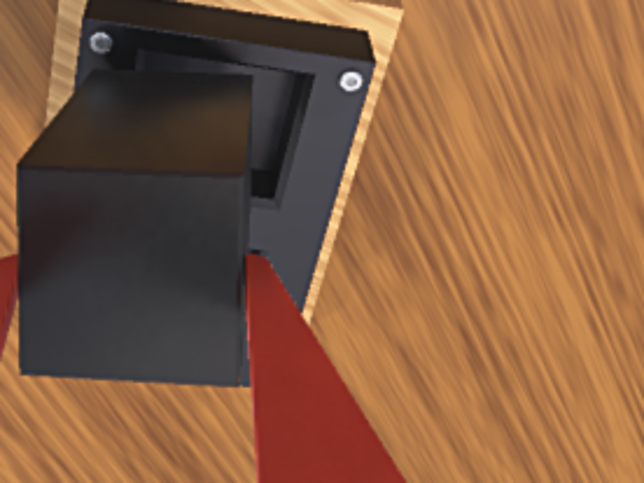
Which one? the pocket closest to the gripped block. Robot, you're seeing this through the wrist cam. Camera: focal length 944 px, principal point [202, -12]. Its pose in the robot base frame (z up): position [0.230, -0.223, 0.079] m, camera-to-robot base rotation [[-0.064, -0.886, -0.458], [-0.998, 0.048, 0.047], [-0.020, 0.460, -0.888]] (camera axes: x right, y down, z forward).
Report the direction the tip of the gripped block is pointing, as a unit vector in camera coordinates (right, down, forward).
[0.08, -0.15, 0.99]
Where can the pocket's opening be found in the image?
[212, 132]
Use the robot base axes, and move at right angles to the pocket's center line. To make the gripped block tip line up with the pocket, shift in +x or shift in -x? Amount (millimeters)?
-x, 2.2 mm
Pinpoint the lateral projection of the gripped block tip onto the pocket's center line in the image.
[212, 153]
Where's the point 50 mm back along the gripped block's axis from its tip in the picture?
[145, 227]
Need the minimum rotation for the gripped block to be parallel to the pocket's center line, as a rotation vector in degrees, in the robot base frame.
[2, -19, 0]
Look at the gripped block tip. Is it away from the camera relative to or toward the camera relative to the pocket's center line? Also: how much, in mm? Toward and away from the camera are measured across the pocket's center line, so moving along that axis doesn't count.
toward, 1.1 mm
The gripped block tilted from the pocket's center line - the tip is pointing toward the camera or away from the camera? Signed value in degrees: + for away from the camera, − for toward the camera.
19
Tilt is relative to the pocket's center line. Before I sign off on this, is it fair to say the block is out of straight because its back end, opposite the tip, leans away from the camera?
No
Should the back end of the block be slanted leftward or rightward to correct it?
It should be slanted rightward.
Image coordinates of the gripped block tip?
[172, 148]
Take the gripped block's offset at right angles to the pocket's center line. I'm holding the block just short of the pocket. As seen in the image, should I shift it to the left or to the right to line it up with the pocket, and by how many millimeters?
To the right, 10.2 mm
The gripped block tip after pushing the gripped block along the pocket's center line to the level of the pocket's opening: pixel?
[173, 127]
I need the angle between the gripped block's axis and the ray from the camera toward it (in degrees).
19°
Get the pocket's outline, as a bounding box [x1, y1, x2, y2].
[124, 54, 306, 204]
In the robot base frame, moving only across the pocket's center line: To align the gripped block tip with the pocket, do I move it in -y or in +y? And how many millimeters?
-y, 10.1 mm
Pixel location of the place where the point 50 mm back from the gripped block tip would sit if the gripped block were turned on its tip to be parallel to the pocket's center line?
[160, 295]
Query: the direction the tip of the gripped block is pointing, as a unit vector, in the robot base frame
[-0.32, -0.04, -0.95]
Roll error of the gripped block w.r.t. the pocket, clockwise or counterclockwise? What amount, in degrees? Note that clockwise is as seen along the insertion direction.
counterclockwise, 10°
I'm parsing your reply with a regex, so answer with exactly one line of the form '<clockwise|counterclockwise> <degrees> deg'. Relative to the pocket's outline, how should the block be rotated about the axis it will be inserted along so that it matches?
clockwise 10 deg
